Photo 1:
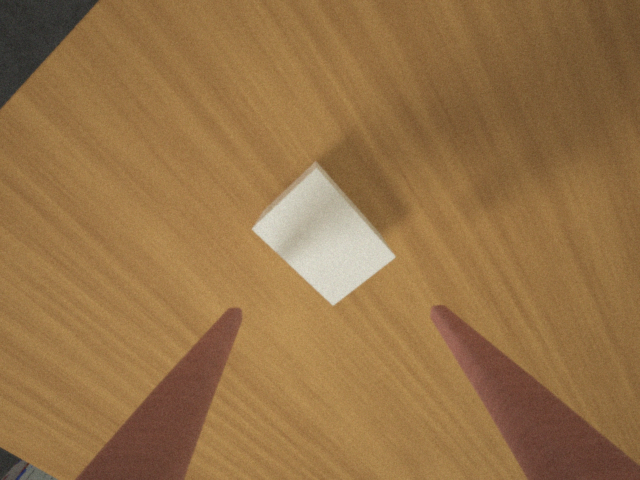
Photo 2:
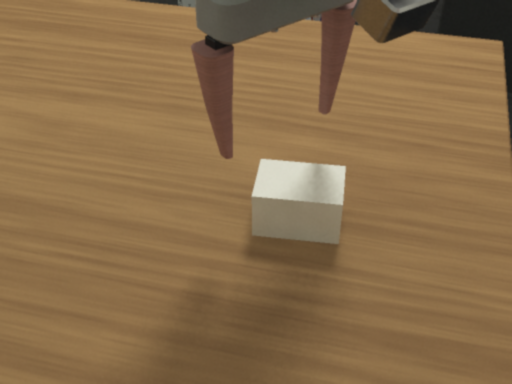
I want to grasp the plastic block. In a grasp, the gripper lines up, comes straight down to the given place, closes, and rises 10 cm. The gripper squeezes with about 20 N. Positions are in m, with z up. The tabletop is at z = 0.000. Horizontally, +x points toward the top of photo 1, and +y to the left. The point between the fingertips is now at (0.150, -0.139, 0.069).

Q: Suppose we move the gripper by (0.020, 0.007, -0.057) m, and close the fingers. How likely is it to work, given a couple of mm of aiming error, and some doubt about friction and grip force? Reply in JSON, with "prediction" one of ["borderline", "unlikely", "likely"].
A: {"prediction": "likely"}

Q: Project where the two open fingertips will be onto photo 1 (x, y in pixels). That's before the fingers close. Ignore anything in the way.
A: (249, 229) and (387, 229)

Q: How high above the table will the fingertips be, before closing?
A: 0.012 m

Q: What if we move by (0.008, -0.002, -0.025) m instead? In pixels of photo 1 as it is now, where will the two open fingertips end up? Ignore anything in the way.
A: (255, 271) and (417, 269)

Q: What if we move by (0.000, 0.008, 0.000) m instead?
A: (225, 314) and (413, 312)

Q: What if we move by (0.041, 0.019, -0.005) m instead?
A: (188, 221) and (394, 220)

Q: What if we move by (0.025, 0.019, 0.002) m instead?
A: (187, 267) and (395, 265)

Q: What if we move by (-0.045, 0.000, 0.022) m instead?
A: (240, 433) and (436, 429)

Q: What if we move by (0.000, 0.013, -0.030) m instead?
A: (231, 281) and (385, 279)

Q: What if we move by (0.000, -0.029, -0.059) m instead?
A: (308, 258) and (438, 257)
